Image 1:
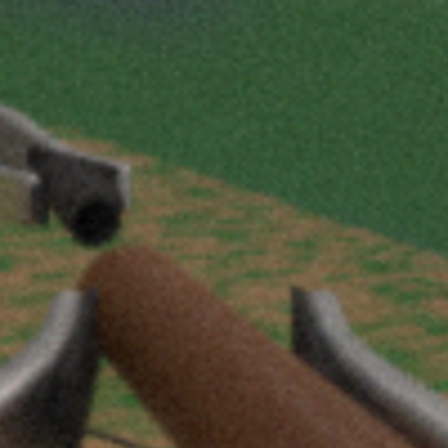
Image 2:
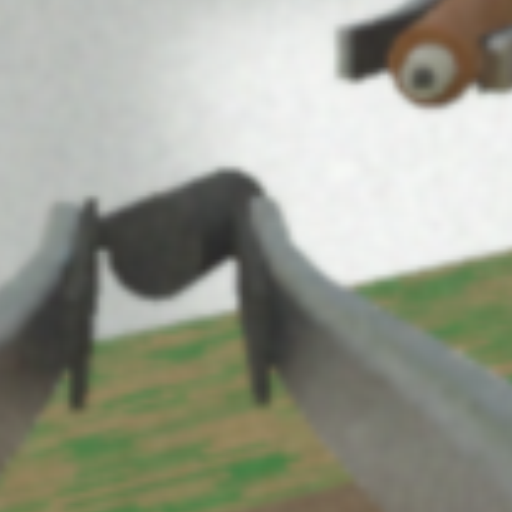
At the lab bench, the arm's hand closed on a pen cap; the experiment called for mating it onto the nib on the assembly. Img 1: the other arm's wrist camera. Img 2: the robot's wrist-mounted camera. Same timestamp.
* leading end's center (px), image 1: (94, 221)
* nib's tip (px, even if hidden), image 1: (106, 276)
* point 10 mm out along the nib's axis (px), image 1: (91, 261)
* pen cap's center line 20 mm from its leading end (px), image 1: (70, 191)
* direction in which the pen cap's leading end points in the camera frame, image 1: [0.27, 0.27, -0.93]
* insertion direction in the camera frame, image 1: [0.24, 0.15, -0.96]
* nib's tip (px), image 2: (417, 83)
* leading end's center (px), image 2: (230, 209)
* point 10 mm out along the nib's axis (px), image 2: (406, 94)
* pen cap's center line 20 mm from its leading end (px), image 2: (182, 235)
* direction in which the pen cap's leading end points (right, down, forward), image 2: [0.31, -0.06, 0.95]
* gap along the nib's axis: 62.8 mm
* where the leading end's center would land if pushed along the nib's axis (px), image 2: (343, 108)
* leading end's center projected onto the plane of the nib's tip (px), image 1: (189, 302)

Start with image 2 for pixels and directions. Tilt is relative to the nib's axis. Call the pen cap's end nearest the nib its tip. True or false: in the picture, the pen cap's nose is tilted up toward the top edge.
False

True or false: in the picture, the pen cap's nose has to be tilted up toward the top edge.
True

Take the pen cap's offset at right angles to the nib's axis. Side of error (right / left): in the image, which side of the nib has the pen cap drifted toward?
Left

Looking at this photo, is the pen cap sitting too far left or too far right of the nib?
It's sitting too far left.

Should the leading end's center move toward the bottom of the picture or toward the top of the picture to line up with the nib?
up

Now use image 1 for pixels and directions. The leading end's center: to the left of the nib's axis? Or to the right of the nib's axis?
right

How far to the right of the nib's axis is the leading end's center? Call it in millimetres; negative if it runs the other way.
11.9
